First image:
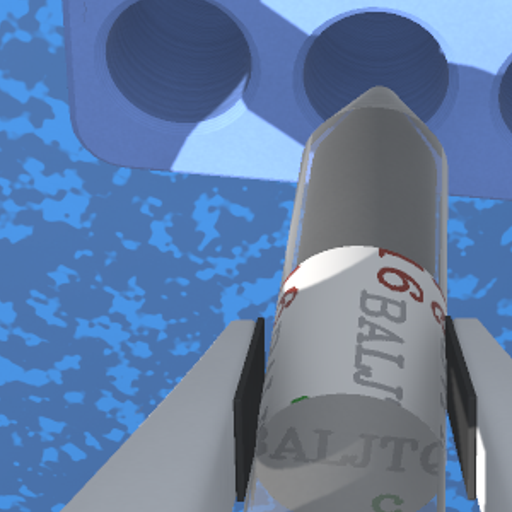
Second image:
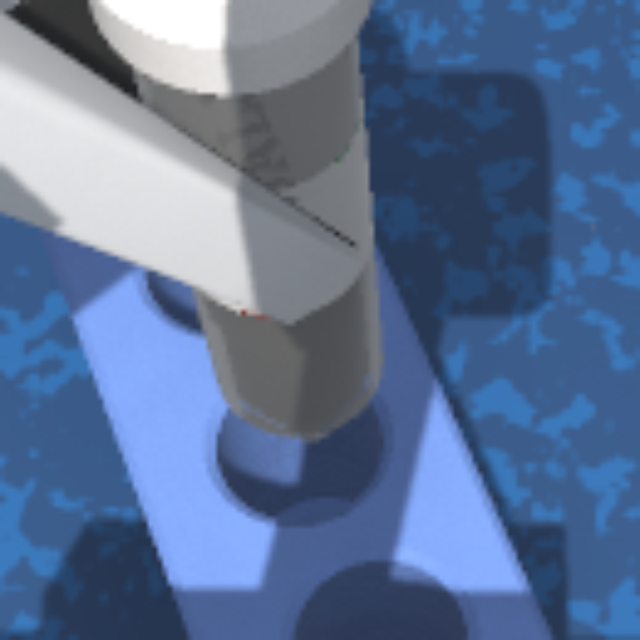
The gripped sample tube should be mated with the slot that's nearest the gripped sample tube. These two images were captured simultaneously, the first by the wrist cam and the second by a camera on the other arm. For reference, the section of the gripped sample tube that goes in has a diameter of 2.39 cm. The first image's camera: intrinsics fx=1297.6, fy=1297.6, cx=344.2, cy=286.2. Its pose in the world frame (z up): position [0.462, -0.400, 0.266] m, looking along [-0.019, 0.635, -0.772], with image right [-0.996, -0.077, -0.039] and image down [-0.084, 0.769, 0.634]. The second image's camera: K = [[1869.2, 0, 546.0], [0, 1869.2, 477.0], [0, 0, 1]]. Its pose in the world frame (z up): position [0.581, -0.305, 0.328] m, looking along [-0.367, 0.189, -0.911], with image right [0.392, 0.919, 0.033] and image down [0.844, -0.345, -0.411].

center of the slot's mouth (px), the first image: (375, 82)
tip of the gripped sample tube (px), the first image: (380, 101)
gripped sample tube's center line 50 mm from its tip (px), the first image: (364, 281)
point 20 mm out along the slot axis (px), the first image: (373, 145)
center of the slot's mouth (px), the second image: (298, 439)
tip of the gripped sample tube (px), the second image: (309, 423)
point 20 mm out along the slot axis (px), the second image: (286, 380)
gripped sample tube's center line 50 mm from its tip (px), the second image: (281, 261)
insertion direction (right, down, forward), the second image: [-0.03, 0.41, 0.91]
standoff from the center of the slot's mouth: 0.0021 m
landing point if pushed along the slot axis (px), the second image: (310, 429)
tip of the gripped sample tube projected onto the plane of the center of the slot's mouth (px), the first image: (380, 94)
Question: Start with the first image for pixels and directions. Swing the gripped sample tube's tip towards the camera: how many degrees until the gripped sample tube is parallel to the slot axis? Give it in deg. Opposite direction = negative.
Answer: 0.0
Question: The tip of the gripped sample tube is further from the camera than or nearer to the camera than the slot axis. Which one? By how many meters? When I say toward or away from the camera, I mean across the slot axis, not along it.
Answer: further, 0.0024 m
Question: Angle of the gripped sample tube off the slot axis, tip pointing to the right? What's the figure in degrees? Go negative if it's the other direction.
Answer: 1.6
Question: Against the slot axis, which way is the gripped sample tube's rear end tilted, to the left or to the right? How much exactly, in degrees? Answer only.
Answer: left, 1.6°
